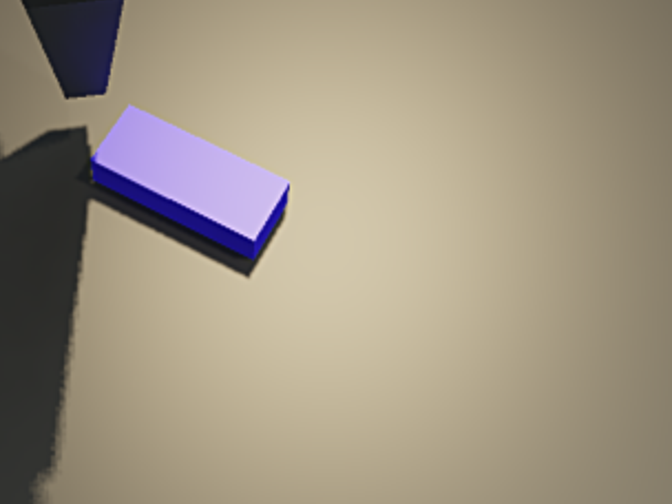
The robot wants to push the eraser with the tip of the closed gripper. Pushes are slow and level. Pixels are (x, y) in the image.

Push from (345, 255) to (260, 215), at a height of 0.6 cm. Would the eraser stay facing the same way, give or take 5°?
Yes
